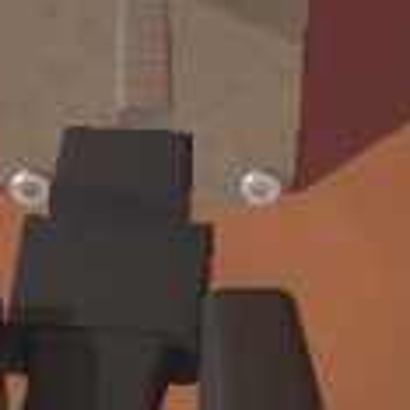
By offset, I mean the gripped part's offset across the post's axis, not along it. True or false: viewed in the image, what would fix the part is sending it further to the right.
True
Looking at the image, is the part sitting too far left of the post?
Yes
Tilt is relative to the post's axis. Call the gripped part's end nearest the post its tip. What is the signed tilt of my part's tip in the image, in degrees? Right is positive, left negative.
5°
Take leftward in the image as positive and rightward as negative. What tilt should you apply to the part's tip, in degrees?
5°
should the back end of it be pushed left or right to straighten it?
right
